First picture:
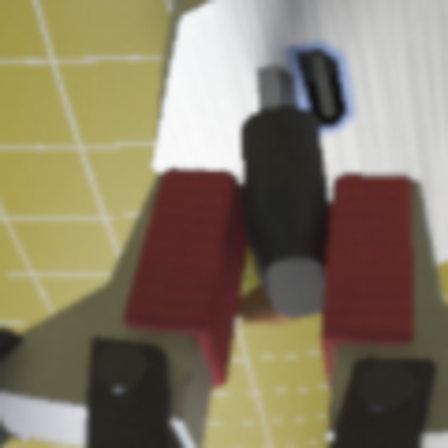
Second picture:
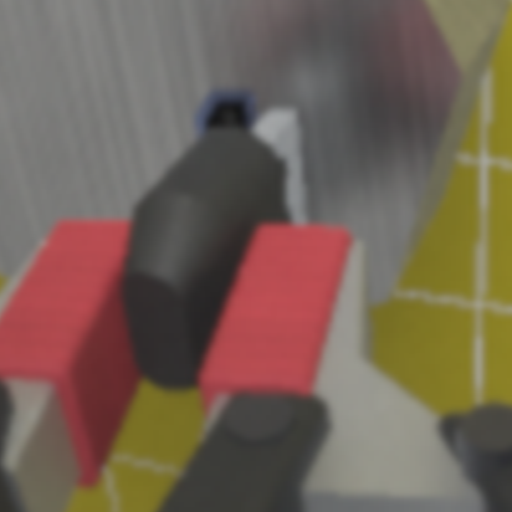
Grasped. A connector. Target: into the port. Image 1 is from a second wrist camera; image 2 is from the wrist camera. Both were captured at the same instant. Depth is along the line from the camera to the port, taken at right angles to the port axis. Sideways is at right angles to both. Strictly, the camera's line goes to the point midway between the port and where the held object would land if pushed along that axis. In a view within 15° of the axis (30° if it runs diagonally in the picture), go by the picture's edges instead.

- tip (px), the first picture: (279, 104)
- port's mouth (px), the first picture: (324, 90)
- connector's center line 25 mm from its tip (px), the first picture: (295, 271)
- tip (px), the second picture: (282, 172)
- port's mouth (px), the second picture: (234, 165)
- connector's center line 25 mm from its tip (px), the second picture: (170, 316)
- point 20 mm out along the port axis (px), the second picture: (144, 269)
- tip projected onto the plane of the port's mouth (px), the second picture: (287, 166)
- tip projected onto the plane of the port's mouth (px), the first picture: (278, 97)

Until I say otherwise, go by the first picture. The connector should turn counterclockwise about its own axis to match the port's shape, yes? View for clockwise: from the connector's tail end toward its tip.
yes

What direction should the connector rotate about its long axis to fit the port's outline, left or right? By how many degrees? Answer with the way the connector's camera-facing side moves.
left, 5°

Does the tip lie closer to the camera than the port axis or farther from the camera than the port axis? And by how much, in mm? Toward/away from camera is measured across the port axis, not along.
farther, 1 mm

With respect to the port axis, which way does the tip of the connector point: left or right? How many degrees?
0°
